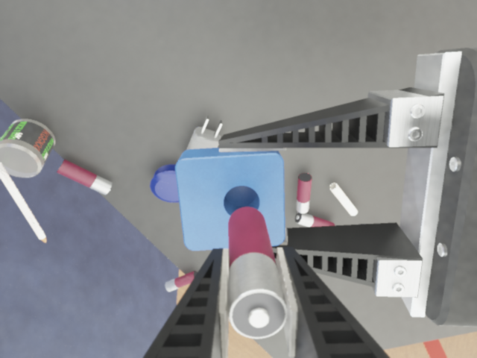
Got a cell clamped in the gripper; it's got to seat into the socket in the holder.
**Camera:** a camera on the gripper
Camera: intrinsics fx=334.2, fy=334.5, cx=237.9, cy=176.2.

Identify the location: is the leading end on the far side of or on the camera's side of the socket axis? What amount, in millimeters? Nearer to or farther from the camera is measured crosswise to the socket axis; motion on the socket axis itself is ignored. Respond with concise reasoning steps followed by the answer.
Leading end at (246, 223), socket at (241, 202)
Gap along the axis ≈ 11.4 mm
Pushed straight in, it lands at (245, 211)
Its miss has a component of 9.1 px away from the camera
Scale that way ≈ 2.23 px/mm
Offset = 9.1 / 2.23 = 4.1 mm
Final answer: 4.1 mm to the far side

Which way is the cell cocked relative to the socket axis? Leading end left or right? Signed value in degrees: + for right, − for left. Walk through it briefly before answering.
Leading end at (246, 223)
50 mm back along its center line: (258, 315)
If it were straight, that would be at (255, 316)
The difference has a component of 3.5 px right
At about 4.16 px/mm, that's 3.5 / 4.16 = 0.8 mm
Its tail end leans asin(0.8 / 50) = 1° that way, so its leading end points left
Final answer: -1
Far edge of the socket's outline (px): (243, 219)
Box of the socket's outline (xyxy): [223, 185, 259, 219]
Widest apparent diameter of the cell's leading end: 37 px
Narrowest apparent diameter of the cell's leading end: 34 px
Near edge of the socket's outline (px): (240, 185)
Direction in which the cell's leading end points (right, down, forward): [-0.03, -0.31, 0.95]
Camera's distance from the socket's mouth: 13.8 cm
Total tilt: 1°
